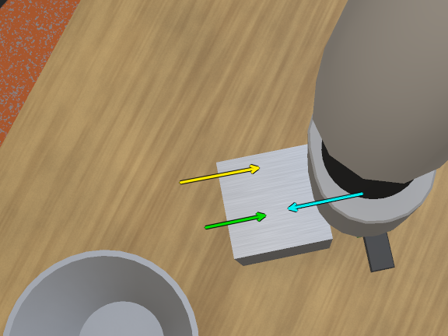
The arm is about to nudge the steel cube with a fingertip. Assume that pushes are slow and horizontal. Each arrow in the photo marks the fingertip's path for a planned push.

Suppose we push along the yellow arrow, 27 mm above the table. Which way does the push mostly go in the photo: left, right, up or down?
right

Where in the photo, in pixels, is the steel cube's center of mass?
[276, 207]

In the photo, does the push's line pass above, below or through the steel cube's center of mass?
Above it

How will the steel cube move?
It slides, and turns clockwise by about 20° (seen from above).
